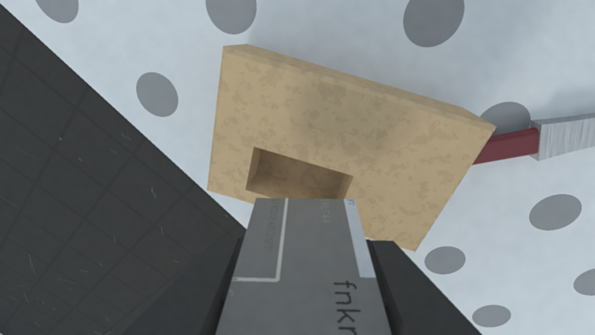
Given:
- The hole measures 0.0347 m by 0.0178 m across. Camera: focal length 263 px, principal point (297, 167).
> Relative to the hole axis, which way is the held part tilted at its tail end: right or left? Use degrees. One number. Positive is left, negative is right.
-6
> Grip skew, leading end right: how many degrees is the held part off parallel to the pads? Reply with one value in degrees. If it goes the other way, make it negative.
0
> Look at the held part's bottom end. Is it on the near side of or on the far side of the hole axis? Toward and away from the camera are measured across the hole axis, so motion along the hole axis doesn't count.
far side
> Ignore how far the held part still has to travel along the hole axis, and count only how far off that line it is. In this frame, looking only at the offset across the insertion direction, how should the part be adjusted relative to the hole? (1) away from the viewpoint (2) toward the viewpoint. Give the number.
2
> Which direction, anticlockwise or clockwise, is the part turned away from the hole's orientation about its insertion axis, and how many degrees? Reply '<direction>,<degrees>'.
anticlockwise,15
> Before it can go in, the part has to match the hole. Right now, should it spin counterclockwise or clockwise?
clockwise
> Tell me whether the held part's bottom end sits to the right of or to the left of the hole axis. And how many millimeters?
right, 4.7 mm
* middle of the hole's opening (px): (297, 183)
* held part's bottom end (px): (304, 214)
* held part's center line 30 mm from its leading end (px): (303, 304)
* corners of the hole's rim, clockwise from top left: (253, 146), (353, 176), (336, 217), (245, 189)
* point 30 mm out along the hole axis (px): (280, 243)
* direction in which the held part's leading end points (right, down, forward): [0.03, -0.47, 0.88]
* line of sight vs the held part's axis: 38 degrees
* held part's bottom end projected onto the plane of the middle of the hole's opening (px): (308, 192)
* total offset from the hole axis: 5.4 mm
